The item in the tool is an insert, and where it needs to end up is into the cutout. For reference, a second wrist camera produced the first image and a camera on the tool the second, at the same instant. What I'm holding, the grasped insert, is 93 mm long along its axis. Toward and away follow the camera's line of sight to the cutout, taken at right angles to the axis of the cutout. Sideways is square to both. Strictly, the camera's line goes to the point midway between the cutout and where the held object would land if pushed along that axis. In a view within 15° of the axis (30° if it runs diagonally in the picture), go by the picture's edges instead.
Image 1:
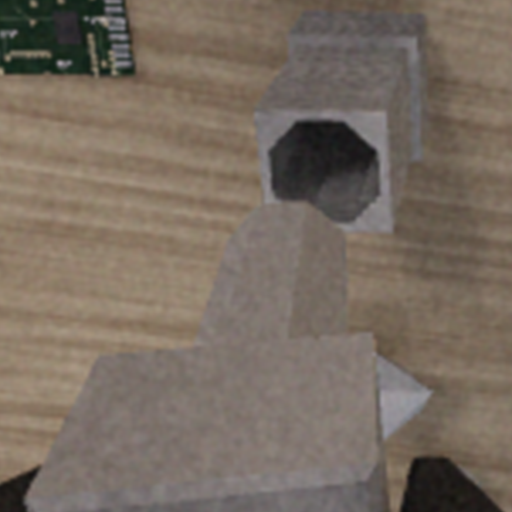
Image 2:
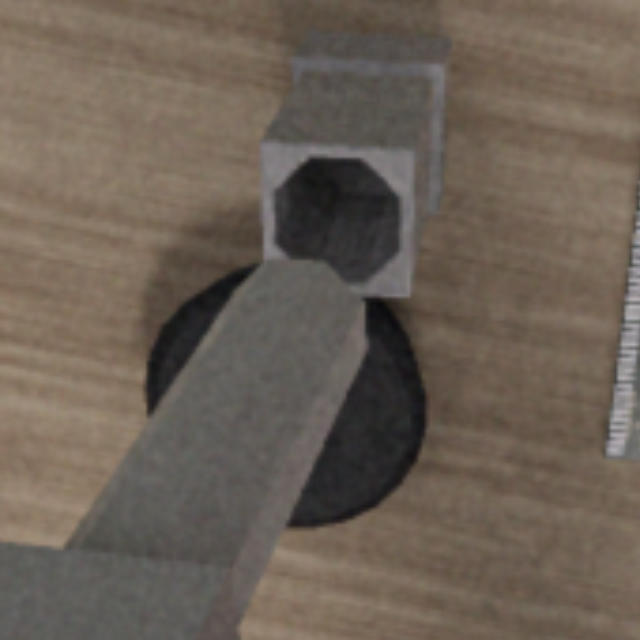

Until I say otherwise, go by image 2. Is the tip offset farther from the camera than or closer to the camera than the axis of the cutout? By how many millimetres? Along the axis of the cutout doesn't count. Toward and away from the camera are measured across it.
0.2 mm farther
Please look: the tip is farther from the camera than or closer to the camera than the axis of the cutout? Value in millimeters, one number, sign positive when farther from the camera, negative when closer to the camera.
0.2
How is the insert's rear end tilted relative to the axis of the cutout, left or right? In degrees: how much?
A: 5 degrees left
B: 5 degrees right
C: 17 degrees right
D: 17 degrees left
A
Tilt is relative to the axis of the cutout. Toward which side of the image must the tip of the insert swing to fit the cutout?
Left
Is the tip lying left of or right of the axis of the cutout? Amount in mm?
0.1 mm right
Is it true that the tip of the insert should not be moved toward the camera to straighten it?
Yes
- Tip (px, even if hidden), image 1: (289,254)
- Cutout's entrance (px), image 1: (324,173)
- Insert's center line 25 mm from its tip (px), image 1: (280,313)
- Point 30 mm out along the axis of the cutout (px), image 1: (296,240)
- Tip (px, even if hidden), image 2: (303,316)
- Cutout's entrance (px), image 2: (337,222)
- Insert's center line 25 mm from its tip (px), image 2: (245,420)
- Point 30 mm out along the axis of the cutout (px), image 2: (309,297)
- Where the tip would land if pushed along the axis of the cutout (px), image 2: (337,224)
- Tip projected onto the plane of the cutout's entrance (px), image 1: (324,172)
